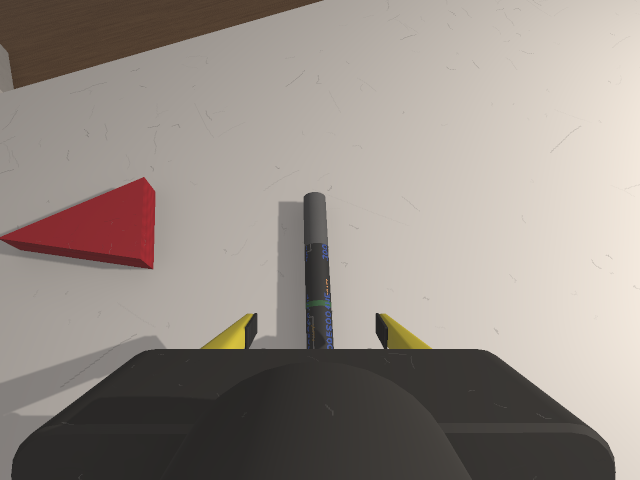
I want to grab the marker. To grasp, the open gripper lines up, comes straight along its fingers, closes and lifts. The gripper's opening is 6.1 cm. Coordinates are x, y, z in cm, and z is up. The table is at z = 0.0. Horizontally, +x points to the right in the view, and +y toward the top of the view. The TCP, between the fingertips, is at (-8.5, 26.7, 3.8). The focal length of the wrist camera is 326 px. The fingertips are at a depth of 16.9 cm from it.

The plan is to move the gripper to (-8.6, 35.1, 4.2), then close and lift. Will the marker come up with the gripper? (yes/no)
no

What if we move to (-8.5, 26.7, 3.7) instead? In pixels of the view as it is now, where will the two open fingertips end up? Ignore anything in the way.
(257, 322) and (375, 322)

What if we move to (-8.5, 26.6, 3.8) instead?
(257, 325) and (375, 325)

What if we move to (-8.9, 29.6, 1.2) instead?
(262, 285) and (359, 286)

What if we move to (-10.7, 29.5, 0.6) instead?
(235, 289) and (330, 290)

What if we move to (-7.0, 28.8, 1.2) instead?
(292, 298) and (391, 298)

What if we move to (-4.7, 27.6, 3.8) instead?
(331, 305) and (445, 305)
